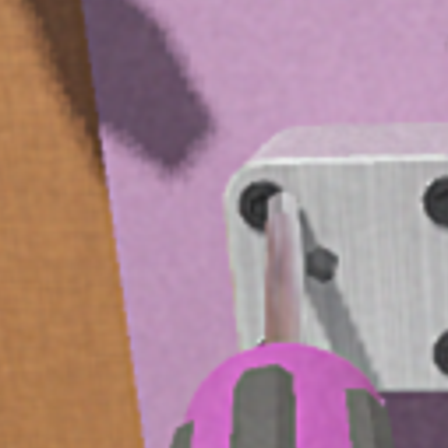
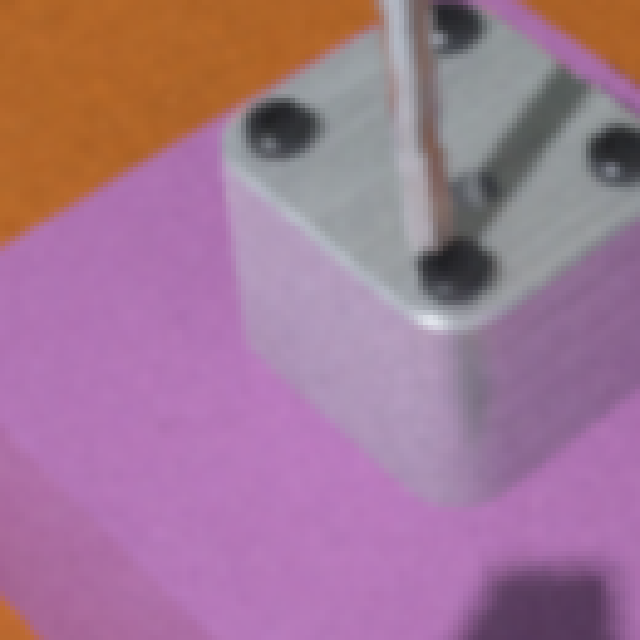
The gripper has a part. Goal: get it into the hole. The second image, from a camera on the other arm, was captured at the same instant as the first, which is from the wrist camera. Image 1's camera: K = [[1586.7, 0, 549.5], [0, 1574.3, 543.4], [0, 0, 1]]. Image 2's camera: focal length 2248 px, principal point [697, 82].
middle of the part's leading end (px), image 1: [283, 206]
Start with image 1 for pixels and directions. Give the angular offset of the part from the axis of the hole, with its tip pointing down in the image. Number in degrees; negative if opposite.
-3.6
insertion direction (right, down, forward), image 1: [0.02, -0.41, 0.91]
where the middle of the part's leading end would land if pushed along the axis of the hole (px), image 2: [431, 260]
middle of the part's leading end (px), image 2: [430, 237]
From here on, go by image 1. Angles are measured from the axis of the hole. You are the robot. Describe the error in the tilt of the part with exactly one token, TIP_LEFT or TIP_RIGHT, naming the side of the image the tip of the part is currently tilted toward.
TIP_LEFT
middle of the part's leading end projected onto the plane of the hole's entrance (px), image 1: [287, 201]
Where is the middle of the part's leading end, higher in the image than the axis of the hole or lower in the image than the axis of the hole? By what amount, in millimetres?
higher, 8.0 mm
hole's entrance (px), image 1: [321, 264]
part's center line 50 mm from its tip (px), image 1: [286, 347]
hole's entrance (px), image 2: [473, 189]
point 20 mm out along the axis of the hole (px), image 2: [470, 18]
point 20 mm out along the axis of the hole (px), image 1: [295, 307]
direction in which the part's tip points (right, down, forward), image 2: [0.02, 0.83, 0.56]
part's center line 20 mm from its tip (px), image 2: [407, 35]
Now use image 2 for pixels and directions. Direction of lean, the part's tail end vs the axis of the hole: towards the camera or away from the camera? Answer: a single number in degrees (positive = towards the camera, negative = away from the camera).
-10.1
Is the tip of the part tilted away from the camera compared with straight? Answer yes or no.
no
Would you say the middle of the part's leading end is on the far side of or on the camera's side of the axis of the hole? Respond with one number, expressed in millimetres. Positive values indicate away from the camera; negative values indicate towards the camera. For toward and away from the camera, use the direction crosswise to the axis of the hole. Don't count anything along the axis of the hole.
-8.1
